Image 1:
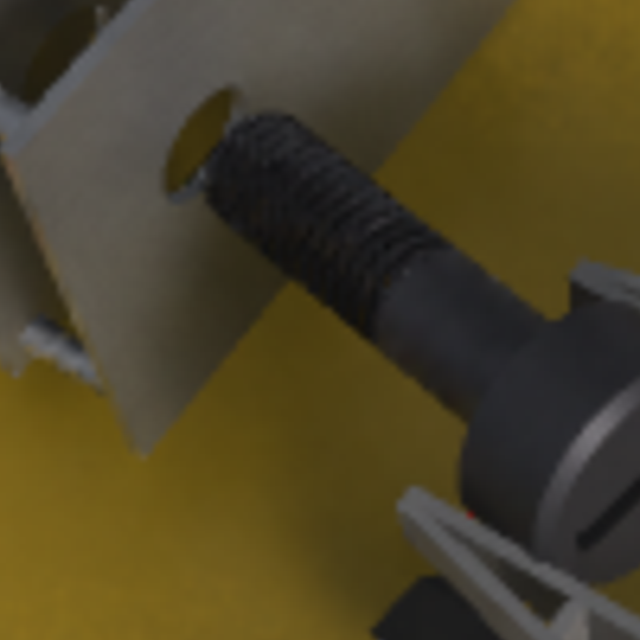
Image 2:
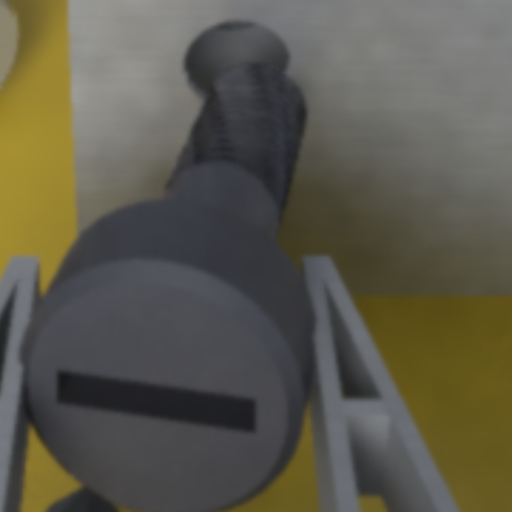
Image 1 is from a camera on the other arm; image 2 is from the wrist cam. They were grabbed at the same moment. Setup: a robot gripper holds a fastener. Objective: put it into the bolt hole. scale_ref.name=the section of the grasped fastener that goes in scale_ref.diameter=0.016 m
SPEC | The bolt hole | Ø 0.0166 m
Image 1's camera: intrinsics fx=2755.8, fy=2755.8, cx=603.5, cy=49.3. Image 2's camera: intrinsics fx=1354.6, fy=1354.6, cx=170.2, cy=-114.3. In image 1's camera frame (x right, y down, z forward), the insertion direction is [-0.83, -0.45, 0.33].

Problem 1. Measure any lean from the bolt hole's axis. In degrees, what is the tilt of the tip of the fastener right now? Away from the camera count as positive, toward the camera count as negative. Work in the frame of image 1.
+15°

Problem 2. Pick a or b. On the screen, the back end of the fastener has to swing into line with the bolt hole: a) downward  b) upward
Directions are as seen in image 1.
b

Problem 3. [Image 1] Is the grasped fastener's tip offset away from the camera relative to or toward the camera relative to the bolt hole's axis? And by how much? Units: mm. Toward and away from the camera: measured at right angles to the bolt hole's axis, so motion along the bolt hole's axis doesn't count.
away, 5.8 mm

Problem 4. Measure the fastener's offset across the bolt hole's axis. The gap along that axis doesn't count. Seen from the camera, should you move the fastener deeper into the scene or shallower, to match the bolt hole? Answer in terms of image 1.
Shallower
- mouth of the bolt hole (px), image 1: (205, 145)
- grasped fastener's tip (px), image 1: (250, 162)
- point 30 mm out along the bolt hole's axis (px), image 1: (399, 259)
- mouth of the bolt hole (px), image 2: (237, 66)
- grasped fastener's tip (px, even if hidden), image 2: (257, 108)
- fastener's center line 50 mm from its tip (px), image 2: (196, 282)
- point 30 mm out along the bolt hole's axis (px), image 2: (246, 194)
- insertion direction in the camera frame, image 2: [0.00, -0.46, 0.89]
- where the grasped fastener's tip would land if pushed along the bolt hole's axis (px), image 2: (255, 93)
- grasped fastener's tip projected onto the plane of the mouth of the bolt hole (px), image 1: (226, 148)

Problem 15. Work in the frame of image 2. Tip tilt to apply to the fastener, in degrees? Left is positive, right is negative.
+11°

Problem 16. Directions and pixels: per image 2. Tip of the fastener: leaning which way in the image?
Right

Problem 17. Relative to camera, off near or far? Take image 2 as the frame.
Far

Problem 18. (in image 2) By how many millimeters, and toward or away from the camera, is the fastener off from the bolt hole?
5.4 mm away from the camera.
